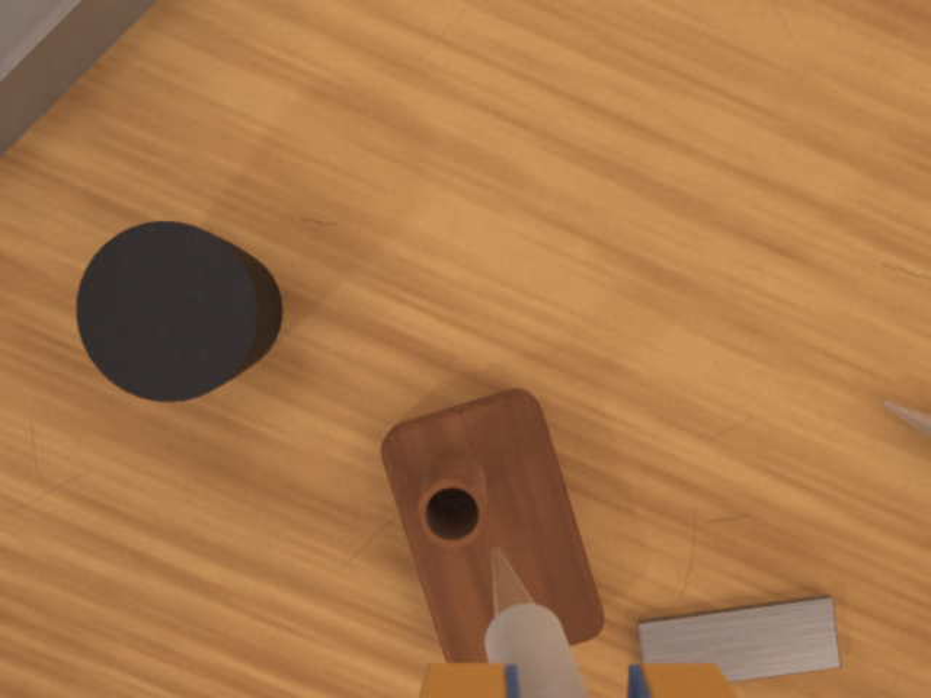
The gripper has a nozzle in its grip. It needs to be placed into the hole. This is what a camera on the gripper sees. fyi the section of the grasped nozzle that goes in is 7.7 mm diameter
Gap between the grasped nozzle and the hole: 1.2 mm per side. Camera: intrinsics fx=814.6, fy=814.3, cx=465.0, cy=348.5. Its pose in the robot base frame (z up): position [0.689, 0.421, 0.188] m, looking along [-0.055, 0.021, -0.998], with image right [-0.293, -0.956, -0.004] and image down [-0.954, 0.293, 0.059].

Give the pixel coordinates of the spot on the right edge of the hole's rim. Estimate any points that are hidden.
[478, 513]
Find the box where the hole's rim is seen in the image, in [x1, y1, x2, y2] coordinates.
[425, 487, 478, 540]
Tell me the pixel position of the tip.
[496, 551]
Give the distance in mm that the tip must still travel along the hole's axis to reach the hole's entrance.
Hard to tell when looking along the axis: roughly 5 to 22 mm. A look from the side would help.
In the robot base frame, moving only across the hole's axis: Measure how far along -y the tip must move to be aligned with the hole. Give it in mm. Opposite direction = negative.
-6.6
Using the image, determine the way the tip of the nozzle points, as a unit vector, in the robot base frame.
[0.23, 0.06, -0.97]
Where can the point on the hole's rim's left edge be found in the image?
[425, 514]
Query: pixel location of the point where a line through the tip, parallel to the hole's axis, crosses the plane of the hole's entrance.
[493, 529]
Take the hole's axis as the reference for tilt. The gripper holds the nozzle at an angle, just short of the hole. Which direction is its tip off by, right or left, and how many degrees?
Left, 7 degrees
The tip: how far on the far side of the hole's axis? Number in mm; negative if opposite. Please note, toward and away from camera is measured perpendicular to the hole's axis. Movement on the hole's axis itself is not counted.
3.1
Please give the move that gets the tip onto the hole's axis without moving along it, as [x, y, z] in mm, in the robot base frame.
[5.1, 6.6, 0.0]
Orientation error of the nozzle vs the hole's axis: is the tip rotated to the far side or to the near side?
near side
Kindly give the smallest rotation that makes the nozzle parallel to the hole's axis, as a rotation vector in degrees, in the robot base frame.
[-4, 13, 0]
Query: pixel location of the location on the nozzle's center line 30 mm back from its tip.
[531, 661]
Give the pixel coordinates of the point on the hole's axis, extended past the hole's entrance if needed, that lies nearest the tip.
[450, 533]
